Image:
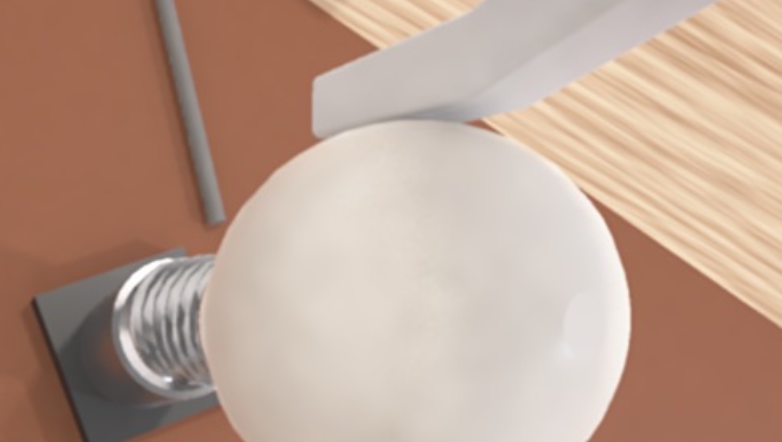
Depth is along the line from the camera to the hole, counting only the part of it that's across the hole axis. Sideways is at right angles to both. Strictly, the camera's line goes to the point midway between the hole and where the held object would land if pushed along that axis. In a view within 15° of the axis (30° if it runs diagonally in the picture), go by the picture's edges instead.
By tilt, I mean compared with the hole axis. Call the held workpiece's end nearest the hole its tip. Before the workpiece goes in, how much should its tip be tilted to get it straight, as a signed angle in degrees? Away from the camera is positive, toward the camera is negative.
+9°

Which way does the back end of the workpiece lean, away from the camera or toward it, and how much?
Away from the camera, 9 degrees.

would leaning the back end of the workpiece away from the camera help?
no

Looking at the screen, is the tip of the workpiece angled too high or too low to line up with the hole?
Too high

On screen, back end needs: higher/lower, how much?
Higher, 14°

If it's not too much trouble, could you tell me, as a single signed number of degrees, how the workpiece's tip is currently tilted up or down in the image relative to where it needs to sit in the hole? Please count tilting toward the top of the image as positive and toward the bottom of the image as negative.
+14°

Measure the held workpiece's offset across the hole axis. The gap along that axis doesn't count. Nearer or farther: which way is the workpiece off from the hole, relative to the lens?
Nearer
